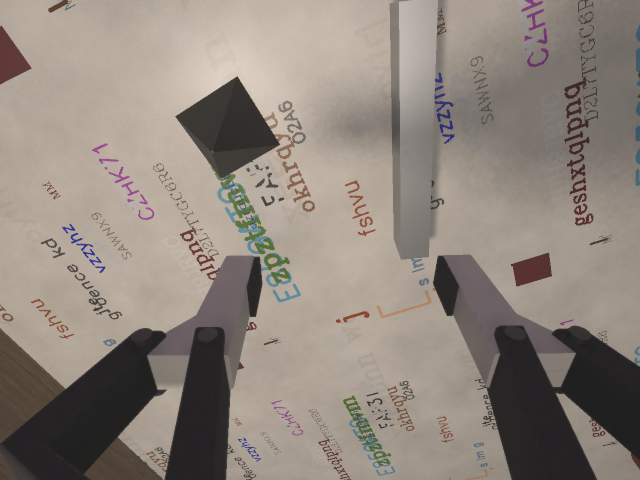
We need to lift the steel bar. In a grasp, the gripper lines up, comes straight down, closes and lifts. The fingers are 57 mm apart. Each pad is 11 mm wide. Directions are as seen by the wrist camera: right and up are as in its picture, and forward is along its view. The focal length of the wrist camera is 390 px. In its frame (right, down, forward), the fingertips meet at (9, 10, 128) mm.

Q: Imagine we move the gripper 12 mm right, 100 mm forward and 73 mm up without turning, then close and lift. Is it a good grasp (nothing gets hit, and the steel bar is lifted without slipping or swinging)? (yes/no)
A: no

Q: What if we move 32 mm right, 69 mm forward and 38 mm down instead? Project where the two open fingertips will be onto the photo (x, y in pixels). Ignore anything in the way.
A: (344, 334) and (456, 333)

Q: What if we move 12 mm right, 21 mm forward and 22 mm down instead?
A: (301, 322) and (450, 321)

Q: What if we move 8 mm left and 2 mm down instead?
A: (236, 276) and (410, 276)

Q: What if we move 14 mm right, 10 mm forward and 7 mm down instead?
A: (306, 288) and (467, 287)
